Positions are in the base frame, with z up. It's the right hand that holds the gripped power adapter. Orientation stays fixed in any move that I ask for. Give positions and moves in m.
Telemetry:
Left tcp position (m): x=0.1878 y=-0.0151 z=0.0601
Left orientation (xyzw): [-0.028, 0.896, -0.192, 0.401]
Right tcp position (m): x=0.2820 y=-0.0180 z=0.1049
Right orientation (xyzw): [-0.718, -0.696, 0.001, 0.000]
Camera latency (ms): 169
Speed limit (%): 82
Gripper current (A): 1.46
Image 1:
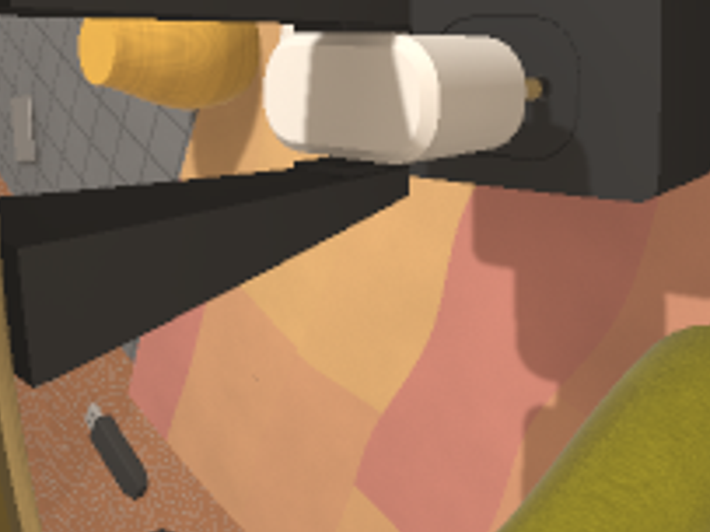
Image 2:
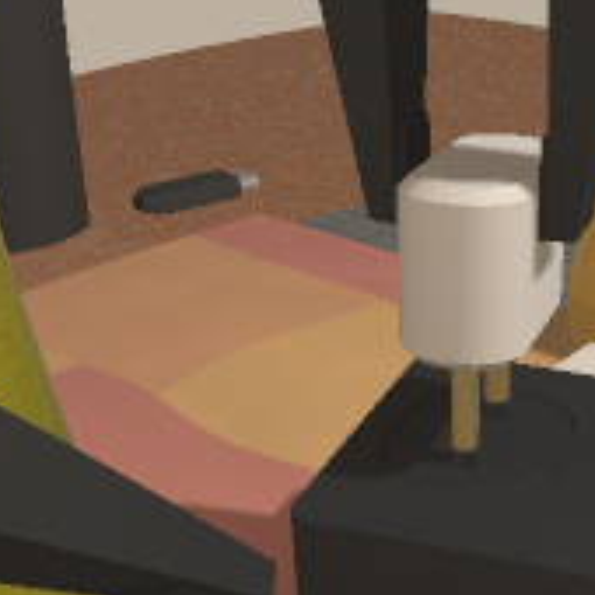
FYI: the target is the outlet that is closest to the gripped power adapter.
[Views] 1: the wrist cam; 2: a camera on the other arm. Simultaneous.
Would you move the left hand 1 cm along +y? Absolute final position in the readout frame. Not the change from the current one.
x=0.1878 y=-0.0051 z=0.0601

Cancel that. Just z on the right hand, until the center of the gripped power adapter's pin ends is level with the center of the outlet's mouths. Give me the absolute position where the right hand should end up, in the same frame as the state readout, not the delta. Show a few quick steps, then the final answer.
Now at x=0.2820 y=-0.0180 z=0.1049
Move by x=0.0000 y=0.0000 z=-0.0025
x: 0.2820 + 0.0000 = 0.2820
y: -0.0180 + 0.0000 = -0.0180
z: 0.1049 - 0.0025 = 0.1024
Answer: x=0.2820 y=-0.0180 z=0.1024
